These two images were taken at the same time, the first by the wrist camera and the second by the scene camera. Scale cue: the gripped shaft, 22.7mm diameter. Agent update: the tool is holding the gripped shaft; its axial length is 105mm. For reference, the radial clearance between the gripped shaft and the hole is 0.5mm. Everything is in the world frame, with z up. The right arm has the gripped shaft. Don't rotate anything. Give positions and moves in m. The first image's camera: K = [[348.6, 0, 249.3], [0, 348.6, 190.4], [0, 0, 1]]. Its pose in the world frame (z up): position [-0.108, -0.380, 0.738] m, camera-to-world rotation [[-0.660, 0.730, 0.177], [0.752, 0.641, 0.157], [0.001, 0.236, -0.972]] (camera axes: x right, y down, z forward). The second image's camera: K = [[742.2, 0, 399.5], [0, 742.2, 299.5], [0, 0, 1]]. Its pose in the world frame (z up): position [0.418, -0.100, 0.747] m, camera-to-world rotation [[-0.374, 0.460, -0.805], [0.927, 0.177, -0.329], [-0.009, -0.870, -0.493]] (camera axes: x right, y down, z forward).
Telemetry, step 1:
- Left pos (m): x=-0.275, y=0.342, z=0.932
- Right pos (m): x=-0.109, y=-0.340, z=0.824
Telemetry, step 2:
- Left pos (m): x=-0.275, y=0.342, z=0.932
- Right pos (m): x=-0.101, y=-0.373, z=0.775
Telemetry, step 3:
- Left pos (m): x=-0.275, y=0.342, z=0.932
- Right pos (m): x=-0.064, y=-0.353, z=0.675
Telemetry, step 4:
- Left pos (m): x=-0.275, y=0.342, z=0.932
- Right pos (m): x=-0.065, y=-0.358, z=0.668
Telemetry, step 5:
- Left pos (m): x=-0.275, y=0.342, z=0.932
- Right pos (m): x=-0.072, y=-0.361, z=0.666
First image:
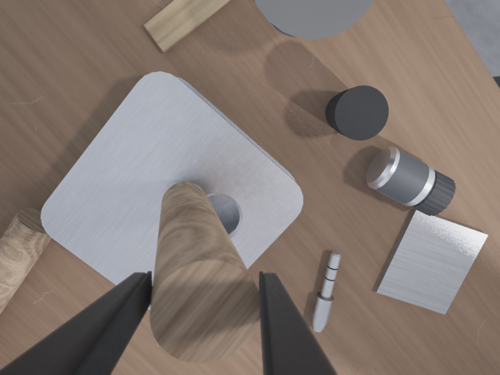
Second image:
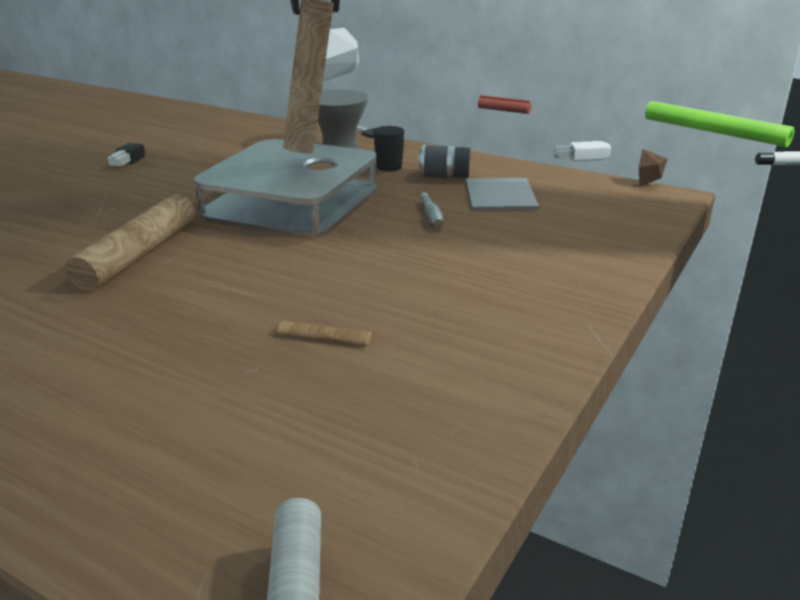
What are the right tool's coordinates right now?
x=-0.072, y=-0.361, z=0.666
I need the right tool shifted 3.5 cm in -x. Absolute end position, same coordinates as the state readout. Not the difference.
x=-0.107, y=-0.361, z=0.666
